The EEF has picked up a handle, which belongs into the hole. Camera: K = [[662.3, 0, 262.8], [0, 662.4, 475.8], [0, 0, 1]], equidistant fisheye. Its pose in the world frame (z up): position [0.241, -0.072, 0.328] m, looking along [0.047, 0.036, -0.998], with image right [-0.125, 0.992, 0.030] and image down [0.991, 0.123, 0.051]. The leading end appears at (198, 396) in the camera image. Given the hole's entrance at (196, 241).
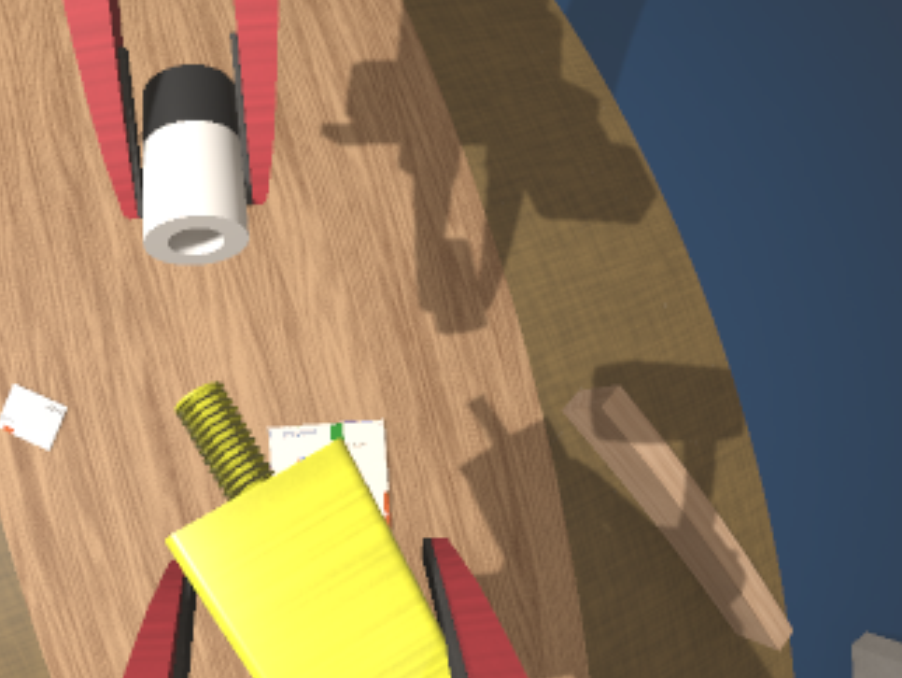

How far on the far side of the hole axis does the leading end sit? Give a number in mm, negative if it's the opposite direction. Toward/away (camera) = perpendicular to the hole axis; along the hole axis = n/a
-0.1
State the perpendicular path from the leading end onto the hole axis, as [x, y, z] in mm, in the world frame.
[-0.2, 1.2, -0.2]
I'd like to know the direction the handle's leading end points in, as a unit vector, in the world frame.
[-0.78, -0.60, -0.20]
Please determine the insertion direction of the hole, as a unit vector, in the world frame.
[-0.96, -0.20, -0.19]
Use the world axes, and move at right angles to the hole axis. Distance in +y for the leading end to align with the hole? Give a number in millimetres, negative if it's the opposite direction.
1.2
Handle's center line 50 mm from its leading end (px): (345, 650)
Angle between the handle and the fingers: 51°
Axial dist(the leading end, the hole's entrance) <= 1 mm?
No
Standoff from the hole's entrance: 30.3 mm
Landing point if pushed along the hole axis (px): (189, 242)
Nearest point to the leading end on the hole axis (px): (205, 396)
